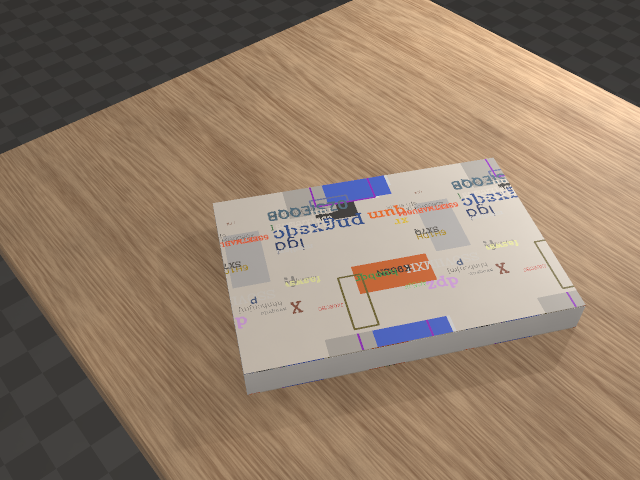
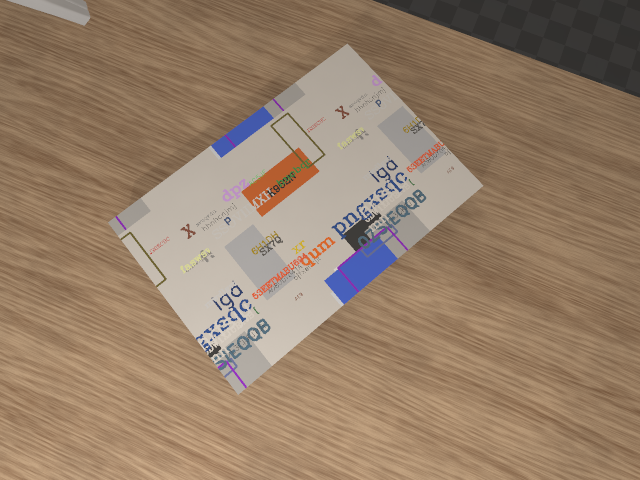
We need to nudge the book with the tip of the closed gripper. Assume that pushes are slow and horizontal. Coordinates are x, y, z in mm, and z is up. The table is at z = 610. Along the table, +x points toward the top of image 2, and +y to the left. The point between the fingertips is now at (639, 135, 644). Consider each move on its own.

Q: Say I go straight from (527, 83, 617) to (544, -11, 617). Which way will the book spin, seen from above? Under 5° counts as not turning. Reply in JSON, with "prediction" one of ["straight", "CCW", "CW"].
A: {"prediction": "CW"}

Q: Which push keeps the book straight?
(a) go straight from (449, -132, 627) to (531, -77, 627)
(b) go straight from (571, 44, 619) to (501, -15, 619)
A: (b)

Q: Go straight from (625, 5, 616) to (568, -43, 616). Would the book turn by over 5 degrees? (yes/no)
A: yes

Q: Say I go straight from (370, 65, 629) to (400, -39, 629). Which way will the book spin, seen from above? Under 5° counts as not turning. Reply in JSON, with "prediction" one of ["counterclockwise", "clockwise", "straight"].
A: {"prediction": "counterclockwise"}

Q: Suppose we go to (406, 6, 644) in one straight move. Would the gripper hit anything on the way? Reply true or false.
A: false

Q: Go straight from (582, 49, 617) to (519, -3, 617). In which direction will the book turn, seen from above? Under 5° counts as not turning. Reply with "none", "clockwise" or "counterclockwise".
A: none
